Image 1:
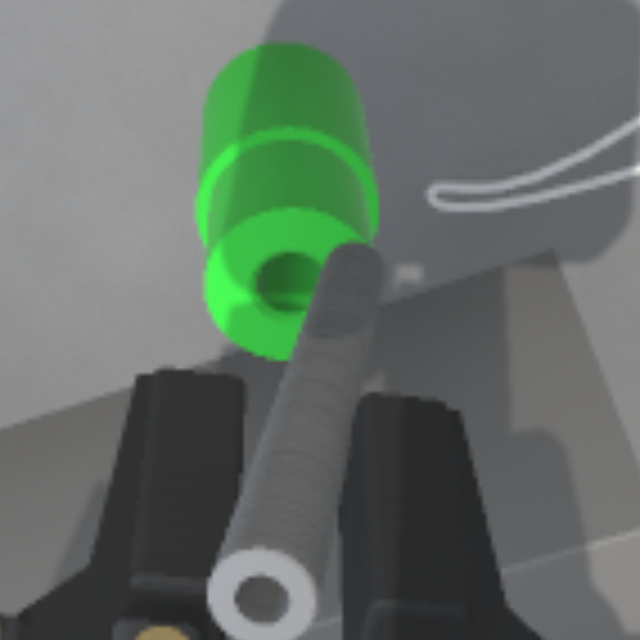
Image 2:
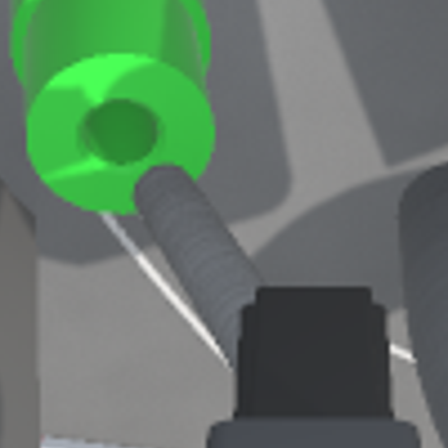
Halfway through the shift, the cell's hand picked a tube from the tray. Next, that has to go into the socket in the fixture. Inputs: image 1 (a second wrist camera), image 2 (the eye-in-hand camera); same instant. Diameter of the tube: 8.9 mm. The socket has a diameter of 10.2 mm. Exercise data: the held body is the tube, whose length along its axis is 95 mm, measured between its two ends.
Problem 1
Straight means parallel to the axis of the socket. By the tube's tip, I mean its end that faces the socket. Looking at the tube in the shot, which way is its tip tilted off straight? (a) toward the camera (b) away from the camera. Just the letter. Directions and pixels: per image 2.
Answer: b

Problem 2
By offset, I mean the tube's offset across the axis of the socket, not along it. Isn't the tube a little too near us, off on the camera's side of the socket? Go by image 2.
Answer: No

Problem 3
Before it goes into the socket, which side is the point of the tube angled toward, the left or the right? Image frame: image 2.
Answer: It's angled toward the left.

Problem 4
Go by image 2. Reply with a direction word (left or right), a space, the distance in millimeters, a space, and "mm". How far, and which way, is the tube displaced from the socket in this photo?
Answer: right 4.9 mm
